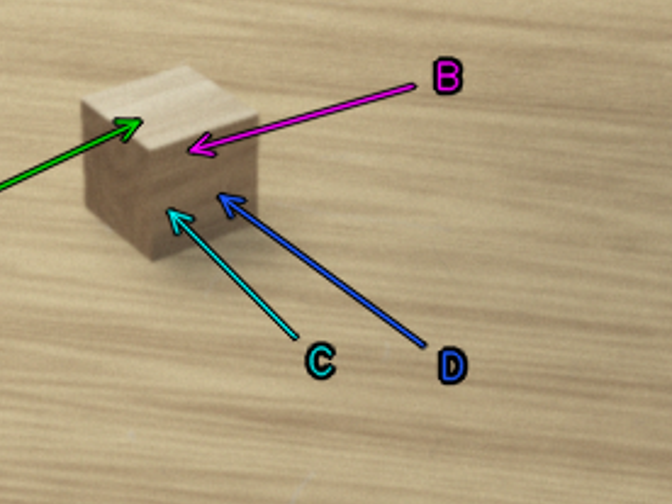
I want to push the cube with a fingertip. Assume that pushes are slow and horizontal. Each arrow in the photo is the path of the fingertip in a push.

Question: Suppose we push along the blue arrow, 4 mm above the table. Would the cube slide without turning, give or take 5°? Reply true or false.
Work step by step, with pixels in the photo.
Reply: The push goes from (423, 345) to (221, 196).
In the photo, it goes mostly left.
The center of mass is at (169, 161). Projected to the push's height, it's at (170, 193).
The push's line passes above the center of mass.
Pushing left, above the center of mass, turns it counterclockwise.
Answer: false
